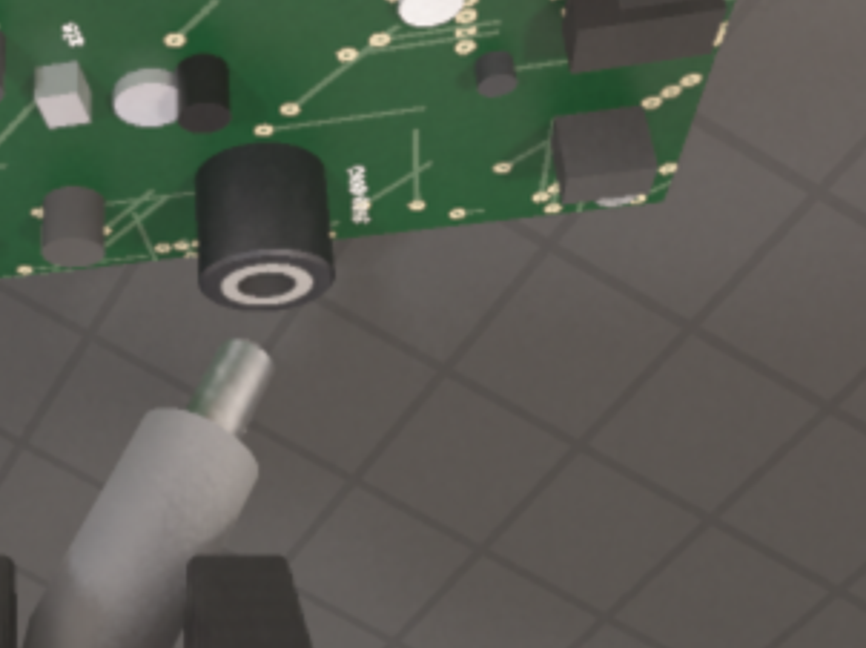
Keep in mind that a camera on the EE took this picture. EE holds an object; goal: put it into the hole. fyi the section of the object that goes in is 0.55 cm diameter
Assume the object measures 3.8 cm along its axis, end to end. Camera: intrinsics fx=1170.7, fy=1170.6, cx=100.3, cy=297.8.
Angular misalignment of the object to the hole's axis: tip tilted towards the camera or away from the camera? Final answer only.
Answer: away

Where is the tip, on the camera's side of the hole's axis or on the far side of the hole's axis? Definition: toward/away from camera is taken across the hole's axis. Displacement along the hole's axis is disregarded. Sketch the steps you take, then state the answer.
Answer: Tip at [250, 352], hole at [266, 284]
Gap along the axis ≈ 8.0 mm
Pushed straight in, it lands at [245, 275]
Its miss has a component of 11.2 px towards the camera
Scale that way ≈ 4.65 px/mm
Offset = 11.2 / 4.65 = 2.4 mm
Answer: camera's side

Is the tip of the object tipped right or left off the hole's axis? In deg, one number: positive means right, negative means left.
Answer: 26

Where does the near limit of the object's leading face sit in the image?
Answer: [251, 341]

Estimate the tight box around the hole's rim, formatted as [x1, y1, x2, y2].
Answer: [236, 271, 297, 297]

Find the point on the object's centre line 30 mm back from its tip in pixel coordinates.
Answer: [97, 640]

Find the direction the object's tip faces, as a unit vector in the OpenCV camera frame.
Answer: [0.46, -0.73, 0.50]

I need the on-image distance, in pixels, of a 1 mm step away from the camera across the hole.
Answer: 4.6

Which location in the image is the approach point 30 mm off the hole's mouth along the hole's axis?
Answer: [288, 601]

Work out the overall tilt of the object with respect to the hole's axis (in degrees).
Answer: 29 deg
